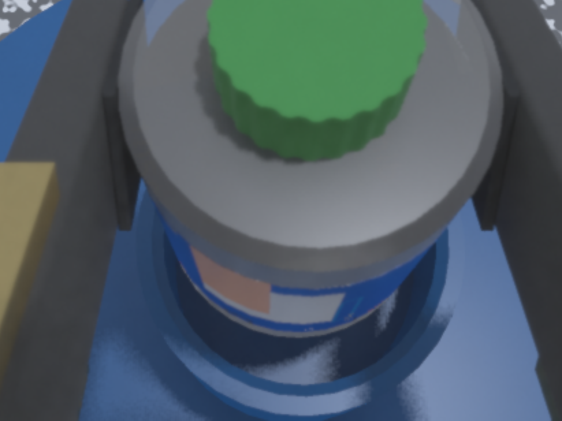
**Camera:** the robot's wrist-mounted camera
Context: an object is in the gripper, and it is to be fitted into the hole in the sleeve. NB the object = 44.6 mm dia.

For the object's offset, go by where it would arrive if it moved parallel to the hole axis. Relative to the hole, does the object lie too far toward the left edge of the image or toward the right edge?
It lies too far toward the left edge.
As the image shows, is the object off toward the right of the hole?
No
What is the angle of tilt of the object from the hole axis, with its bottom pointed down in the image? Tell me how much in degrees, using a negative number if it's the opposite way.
0
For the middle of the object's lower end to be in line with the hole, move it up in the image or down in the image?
Down
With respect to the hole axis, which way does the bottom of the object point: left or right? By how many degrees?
0°
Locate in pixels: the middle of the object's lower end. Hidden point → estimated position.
(294,204)
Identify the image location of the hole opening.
(300,232)
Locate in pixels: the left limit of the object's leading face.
(180,204)
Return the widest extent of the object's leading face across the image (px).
229 px
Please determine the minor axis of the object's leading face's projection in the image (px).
224 px
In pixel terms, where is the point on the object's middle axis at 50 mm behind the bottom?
(307,96)
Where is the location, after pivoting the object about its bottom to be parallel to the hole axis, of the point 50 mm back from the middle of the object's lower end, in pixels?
(308,96)
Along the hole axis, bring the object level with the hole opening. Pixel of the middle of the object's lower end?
(292,219)
